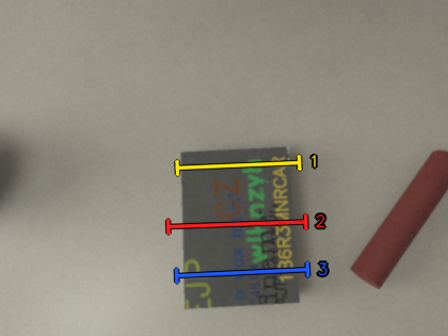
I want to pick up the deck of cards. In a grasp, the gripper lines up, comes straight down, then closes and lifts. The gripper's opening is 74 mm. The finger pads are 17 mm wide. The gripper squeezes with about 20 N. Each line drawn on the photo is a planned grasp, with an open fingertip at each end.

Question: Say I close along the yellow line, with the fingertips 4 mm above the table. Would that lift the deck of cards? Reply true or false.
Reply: true
